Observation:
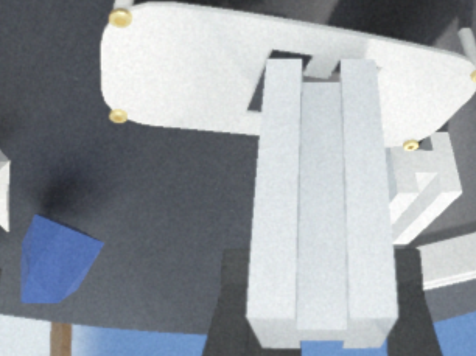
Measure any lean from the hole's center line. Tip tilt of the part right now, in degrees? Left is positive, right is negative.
-5°
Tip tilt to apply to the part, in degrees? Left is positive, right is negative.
+5°
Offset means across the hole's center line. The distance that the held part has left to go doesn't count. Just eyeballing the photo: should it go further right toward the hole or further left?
It should go further left.
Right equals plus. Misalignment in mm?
3.7 mm
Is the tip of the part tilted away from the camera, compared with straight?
Yes
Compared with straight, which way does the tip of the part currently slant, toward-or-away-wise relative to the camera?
Away from the camera
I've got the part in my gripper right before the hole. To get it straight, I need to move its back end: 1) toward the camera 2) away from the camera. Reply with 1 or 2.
2
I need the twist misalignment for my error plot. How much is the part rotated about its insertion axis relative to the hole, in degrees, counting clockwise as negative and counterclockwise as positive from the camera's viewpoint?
20°
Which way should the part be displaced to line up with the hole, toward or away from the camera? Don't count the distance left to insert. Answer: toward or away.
away
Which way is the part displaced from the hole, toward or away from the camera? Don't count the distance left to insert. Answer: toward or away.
toward
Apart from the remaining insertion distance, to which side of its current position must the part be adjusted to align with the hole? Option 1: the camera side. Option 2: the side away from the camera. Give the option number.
2
